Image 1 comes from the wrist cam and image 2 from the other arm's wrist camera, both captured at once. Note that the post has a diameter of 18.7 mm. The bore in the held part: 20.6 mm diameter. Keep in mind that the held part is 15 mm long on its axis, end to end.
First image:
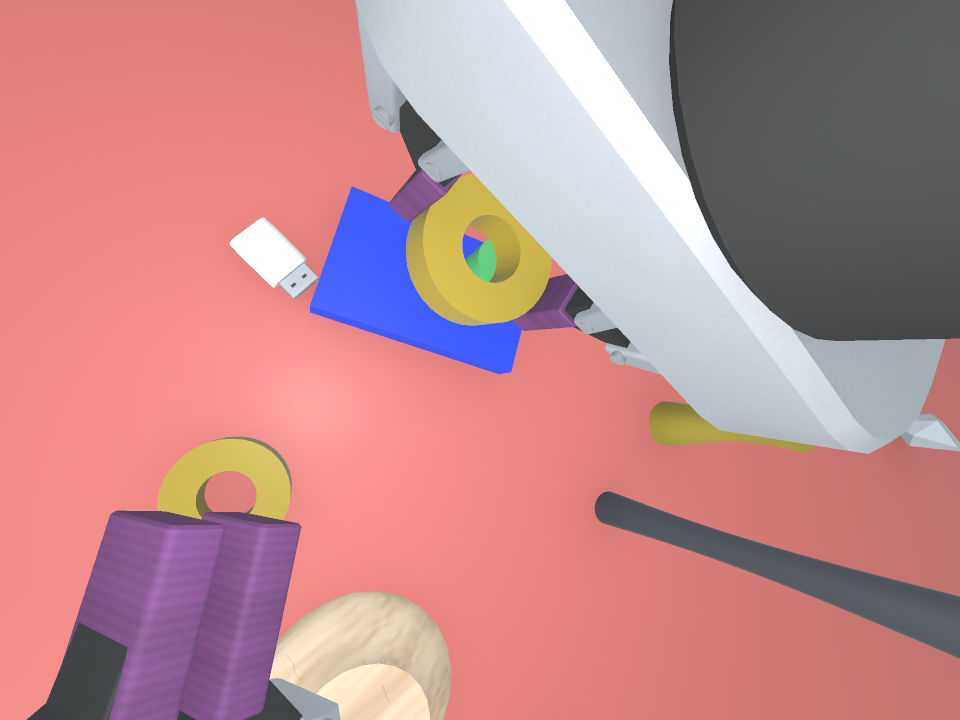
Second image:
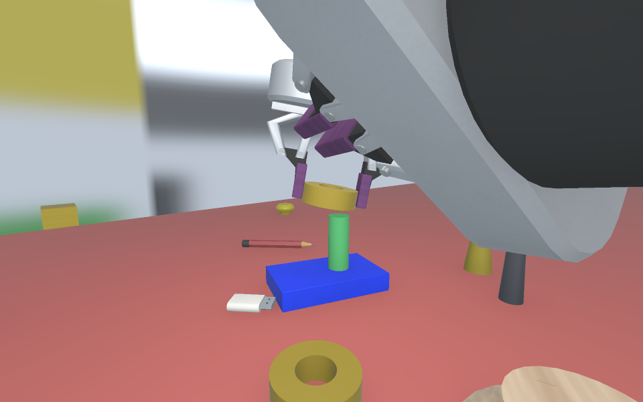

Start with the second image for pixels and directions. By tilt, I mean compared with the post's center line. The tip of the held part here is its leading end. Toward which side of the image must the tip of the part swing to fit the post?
Right
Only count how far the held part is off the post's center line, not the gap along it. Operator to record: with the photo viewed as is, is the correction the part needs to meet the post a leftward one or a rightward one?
Rightward
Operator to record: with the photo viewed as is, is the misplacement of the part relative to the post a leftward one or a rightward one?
Leftward
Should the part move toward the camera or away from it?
away
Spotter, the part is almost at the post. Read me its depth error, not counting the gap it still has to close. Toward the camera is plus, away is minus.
+14.9 mm
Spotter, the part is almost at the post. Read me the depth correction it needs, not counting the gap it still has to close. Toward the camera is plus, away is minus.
-14.9 mm
